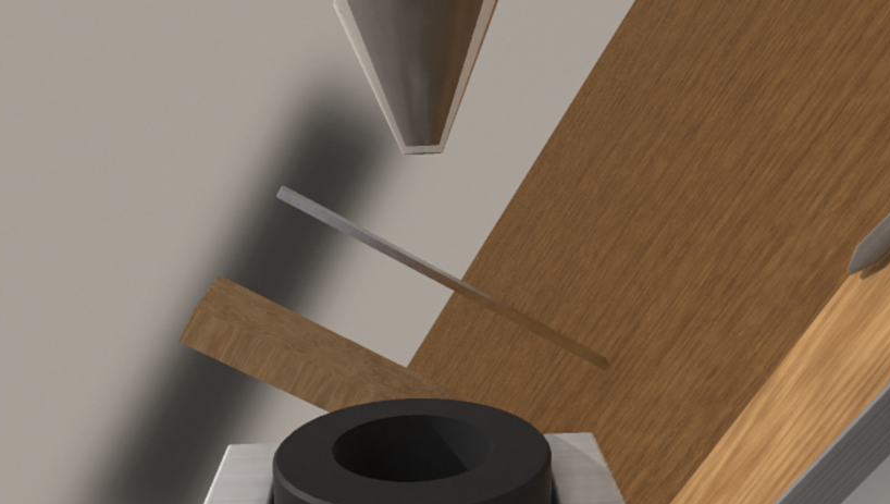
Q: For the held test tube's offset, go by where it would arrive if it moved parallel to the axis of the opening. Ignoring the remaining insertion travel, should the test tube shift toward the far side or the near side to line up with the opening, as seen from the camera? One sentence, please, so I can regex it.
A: It should shift toward the near side.

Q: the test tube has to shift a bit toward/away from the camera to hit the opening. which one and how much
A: toward, 3.2 mm

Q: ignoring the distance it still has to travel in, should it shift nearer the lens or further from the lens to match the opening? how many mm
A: nearer the lens, 3.2 mm

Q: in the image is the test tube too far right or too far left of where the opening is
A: too far right
